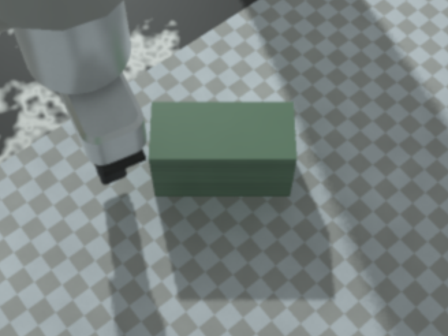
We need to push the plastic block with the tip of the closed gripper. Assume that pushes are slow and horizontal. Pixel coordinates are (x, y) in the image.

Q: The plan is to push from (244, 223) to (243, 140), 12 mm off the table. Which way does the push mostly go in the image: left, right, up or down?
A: up

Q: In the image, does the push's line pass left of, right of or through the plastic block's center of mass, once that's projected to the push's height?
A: Right of it

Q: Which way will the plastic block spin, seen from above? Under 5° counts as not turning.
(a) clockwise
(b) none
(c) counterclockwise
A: c
